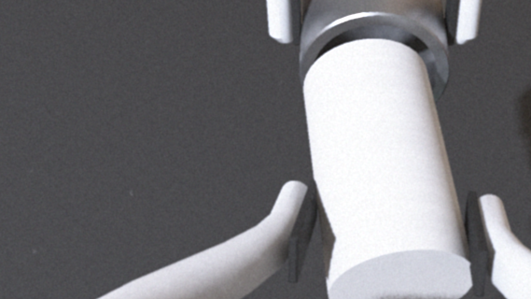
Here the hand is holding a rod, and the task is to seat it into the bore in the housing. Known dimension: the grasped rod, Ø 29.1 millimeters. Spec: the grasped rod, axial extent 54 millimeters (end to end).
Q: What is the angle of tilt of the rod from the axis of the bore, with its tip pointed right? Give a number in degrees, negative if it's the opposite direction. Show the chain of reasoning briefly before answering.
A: Tip at (365, 85)
50 mm back along its center line: (399, 272)
If it were straight, that would be at (370, 261)
The difference has a component of 28.1 px right
At about 5.1 px/mm, that's 28.1 / 5.1 = 5.5 mm
Its rear end leans asin(5.5 / 50) = 6° that way, so its tip points left
Final answer: -6
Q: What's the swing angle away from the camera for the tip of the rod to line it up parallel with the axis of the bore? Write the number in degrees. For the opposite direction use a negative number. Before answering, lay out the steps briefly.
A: If it were straight, the rod would be seen about 42° from end-on
It's seen about 48° from end-on
Its rear end leans 48 - 42 = 6° farther from the camera, so its tip points closer to the camera
Final answer: 6
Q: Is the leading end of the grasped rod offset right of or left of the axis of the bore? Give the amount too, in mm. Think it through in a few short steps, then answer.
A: Tip at (365, 85), bore at (374, 75)
Gap along the axis ≈ 3.6 mm
Pushed straight in, it lands at (365, 74)
Its miss has a component of 9.1 px left
Scale that way ≈ 4.23 px/mm
Offset = 9.1 / 4.23 = 2.2 mm
Final answer: 2.2 mm left
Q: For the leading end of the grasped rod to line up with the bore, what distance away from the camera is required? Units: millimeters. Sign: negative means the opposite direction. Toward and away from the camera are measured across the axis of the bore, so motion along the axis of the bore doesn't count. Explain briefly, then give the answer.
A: Tip at (365, 85), bore at (374, 75)
Gap along the axis ≈ 3.6 mm
Pushed straight in, it lands at (365, 74)
Its miss has a component of 1.4 px closer to the camera
Scale that way ≈ 3.23 px/mm
Offset = 1.4 / 3.23 = 0.4 mm
Final answer: 0.4
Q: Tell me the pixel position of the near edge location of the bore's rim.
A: (373, 25)
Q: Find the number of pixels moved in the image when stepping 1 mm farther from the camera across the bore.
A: 3.2
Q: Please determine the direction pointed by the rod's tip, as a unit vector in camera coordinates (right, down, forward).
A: [-0.13, -0.84, 0.53]
